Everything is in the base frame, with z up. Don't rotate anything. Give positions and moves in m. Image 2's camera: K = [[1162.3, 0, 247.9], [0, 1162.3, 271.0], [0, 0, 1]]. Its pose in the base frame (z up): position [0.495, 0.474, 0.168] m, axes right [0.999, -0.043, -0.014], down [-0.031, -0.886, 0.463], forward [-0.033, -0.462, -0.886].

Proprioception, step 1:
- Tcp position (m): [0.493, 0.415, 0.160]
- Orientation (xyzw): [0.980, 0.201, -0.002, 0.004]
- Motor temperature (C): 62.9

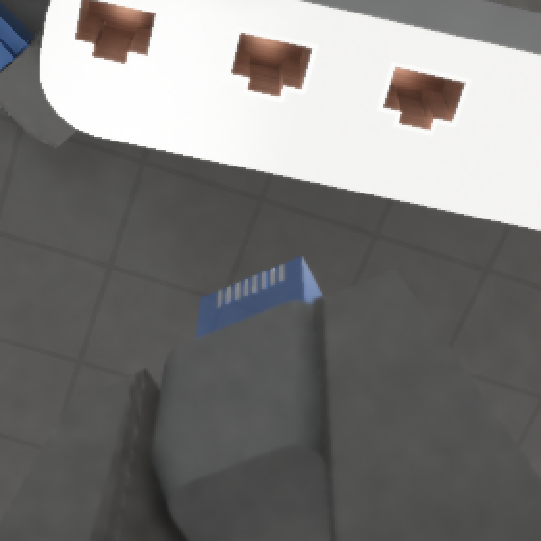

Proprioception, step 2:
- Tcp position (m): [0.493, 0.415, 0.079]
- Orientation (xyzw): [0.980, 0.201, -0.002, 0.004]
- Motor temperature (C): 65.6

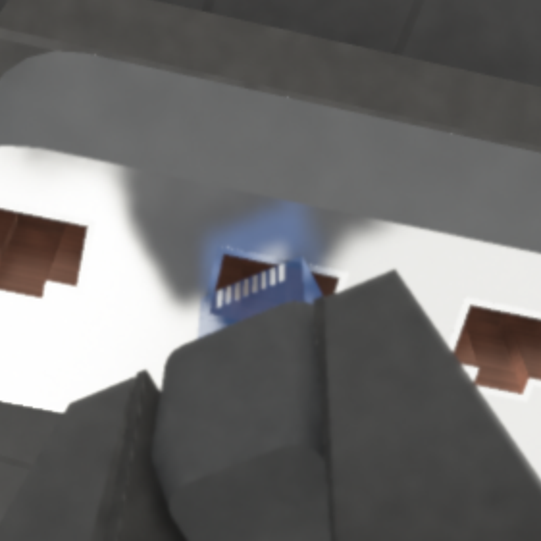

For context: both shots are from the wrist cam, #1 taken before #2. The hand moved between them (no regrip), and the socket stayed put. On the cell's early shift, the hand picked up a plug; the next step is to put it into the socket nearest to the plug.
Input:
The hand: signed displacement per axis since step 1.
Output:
[0.000, 0.000, -0.081]
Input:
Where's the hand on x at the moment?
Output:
0.493 m
